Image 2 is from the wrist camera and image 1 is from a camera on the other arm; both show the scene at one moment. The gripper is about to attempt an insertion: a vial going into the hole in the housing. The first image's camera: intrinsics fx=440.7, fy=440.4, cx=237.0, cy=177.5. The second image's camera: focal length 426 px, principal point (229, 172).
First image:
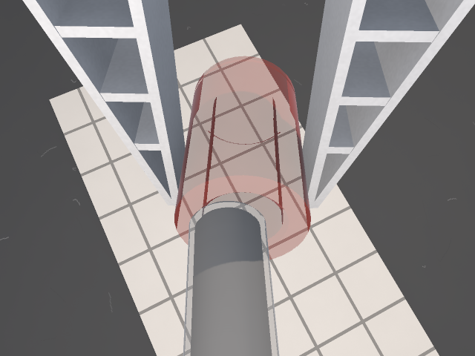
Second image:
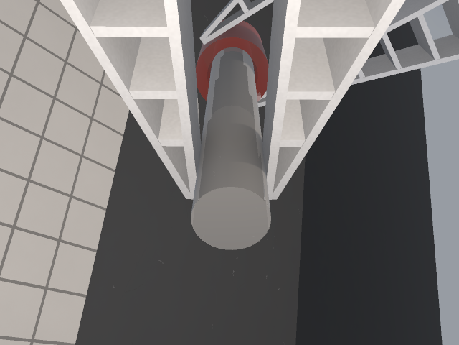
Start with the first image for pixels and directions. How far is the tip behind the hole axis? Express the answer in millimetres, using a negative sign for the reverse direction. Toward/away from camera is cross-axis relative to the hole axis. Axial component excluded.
-2.0
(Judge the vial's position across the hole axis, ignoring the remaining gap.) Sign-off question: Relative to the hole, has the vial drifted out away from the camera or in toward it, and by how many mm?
In toward the camera, 2.0 mm
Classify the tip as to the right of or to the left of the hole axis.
left
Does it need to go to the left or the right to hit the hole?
right
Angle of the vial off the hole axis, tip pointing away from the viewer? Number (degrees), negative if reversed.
-2
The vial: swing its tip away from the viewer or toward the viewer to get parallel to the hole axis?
away
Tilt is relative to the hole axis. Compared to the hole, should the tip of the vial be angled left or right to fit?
Right.
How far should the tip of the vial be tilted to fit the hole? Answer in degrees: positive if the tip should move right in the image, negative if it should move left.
+3°
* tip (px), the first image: (227, 222)
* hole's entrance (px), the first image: (242, 223)
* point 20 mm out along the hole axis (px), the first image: (240, 304)
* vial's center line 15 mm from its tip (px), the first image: (229, 284)
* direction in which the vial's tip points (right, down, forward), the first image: [-0.04, -0.73, 0.68]
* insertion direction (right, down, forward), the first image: [0.02, -0.70, 0.71]
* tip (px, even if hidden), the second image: (232, 67)
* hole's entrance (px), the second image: (232, 76)
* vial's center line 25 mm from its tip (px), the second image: (232, 90)
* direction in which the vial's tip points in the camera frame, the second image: [0.01, -0.54, 0.84]
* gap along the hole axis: 1.5 mm
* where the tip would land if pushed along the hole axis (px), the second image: (232, 66)
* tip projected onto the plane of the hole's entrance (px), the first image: (227, 217)
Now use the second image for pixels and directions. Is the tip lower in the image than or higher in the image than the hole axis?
higher
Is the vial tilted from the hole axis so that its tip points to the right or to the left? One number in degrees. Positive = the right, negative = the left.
0
